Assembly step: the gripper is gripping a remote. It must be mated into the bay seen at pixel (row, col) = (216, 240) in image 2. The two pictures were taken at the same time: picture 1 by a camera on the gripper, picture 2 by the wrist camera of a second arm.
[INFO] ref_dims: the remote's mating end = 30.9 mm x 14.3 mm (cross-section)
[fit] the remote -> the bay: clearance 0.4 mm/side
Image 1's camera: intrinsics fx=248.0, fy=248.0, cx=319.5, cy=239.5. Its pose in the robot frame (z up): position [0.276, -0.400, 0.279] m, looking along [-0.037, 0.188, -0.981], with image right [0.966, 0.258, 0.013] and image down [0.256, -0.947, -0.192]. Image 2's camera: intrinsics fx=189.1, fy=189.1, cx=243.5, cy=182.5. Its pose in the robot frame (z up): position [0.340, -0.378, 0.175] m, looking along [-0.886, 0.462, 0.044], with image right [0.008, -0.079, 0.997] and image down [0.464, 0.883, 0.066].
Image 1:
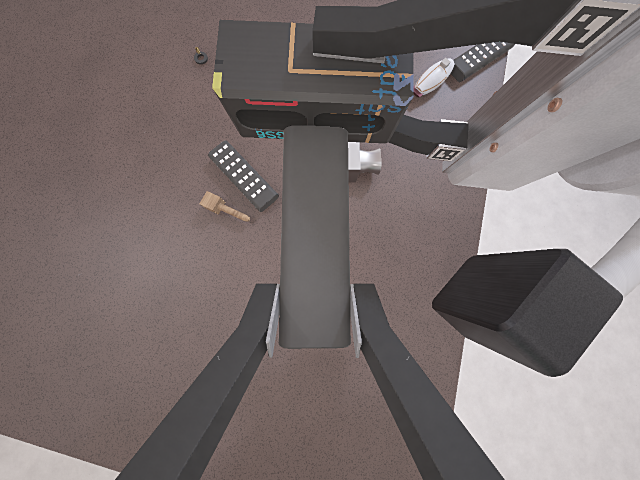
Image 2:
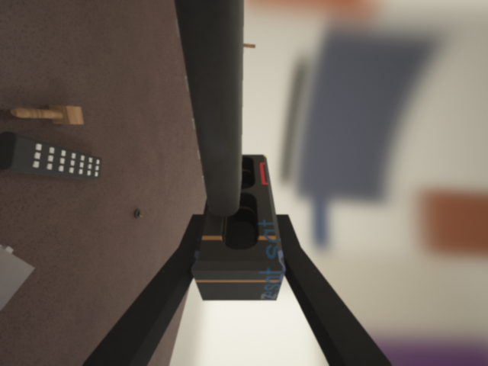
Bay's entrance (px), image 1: (348, 124)
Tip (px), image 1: (315, 133)
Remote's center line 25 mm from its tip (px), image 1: (315, 182)
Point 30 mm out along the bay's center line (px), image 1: (346, 188)
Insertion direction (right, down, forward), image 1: [0.05, -0.99, 0.11]
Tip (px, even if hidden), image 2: (226, 192)
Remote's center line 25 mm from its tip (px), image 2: (223, 150)
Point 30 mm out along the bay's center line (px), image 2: (239, 160)
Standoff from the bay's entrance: 0.8 mm
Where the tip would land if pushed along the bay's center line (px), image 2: (226, 193)
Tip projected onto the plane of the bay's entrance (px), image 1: (316, 131)
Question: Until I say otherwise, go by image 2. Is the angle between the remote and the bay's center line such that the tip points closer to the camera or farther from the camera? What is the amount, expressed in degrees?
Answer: 2.6° farther
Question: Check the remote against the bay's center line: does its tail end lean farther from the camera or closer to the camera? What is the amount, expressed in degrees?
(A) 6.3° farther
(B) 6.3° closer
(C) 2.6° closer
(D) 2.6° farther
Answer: C
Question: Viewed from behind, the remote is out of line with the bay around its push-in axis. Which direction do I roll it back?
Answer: Counterclockwise
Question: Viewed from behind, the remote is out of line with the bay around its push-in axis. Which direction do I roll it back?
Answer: Counterclockwise
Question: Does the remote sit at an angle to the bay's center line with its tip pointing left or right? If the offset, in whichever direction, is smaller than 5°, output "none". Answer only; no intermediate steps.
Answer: none
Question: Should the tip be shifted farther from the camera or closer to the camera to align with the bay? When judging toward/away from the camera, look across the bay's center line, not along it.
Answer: Closer
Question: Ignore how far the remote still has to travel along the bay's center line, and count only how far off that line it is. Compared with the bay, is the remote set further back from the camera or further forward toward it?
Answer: Further back
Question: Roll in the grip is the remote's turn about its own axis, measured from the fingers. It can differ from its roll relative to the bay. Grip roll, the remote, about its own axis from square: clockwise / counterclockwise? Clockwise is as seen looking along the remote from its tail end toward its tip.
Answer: Clockwise
